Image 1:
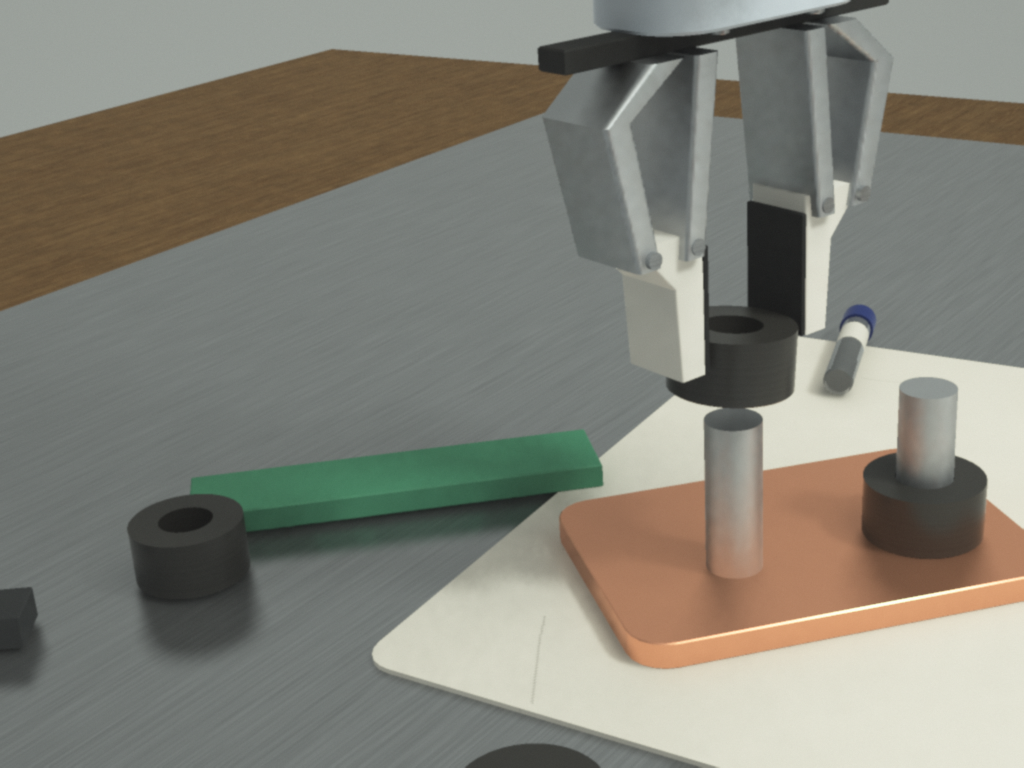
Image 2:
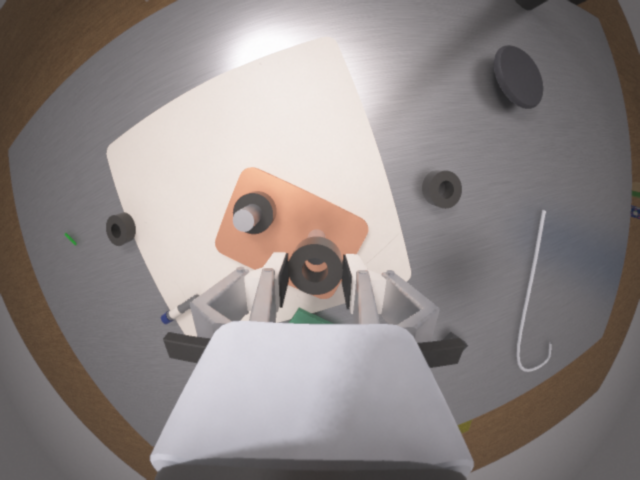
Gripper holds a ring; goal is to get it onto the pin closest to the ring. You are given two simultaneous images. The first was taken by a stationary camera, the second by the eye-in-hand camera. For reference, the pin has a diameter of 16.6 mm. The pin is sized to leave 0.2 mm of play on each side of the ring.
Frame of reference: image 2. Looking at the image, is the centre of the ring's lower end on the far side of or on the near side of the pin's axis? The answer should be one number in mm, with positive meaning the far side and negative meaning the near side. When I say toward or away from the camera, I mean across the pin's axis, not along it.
0.8
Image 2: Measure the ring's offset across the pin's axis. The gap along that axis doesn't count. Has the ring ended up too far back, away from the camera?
Yes
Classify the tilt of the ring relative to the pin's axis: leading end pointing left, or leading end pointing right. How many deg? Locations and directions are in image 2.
Right, 4°
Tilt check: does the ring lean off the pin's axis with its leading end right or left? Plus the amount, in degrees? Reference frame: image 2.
Right, 4°
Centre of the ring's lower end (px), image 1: (729, 386)
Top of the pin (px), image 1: (733, 419)
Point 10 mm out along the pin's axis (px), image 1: (732, 386)
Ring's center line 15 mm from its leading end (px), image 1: (732, 335)
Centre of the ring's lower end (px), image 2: (317, 260)
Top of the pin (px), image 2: (316, 254)
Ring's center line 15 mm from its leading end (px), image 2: (315, 268)
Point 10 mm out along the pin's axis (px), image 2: (316, 259)
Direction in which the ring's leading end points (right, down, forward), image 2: [0.07, -0.27, 0.96]
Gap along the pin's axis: 10.0 mm
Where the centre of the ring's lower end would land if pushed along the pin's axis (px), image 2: (317, 255)
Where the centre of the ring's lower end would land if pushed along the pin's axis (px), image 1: (730, 418)
